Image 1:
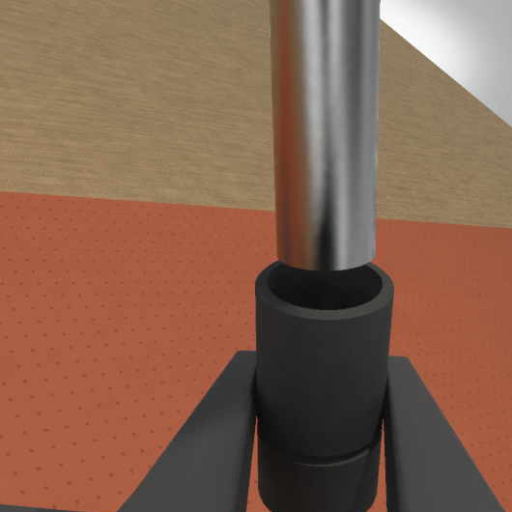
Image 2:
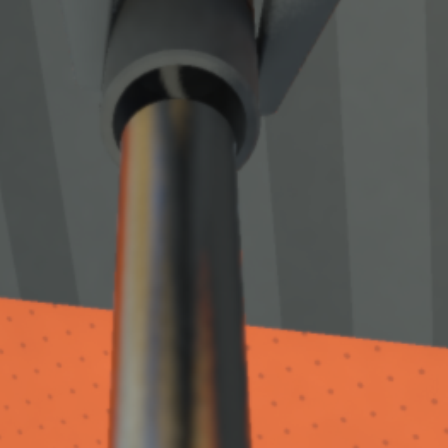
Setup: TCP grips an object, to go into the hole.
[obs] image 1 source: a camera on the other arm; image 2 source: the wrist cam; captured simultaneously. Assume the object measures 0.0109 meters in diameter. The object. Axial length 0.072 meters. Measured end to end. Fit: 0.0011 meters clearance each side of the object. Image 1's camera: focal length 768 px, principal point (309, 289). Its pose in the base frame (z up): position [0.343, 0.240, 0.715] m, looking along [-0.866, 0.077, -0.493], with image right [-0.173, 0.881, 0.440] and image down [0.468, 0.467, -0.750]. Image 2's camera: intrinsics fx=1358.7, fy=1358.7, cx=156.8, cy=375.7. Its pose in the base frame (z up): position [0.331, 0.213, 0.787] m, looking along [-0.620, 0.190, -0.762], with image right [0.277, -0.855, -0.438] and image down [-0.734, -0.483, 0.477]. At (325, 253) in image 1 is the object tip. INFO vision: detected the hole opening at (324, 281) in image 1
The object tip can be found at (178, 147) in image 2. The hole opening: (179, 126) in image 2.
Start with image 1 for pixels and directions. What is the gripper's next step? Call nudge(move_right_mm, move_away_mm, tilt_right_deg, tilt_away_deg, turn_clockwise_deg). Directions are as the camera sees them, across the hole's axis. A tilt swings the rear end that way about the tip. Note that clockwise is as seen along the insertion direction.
nudge(0.0, -0.4, 2, -6, 0)
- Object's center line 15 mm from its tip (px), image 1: (325, 116)
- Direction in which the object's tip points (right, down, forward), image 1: [0.01, 0.92, 0.38]
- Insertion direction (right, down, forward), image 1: [-0.02, 0.88, 0.48]
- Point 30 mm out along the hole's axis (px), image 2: (172, 312)
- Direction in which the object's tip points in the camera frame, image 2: [0.01, -0.72, 0.70]
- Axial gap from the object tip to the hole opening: 3.3 mm
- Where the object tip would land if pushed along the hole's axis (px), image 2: (178, 130)
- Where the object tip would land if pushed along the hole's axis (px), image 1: (324, 279)
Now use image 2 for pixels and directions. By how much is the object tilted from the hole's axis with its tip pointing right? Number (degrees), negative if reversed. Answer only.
-1
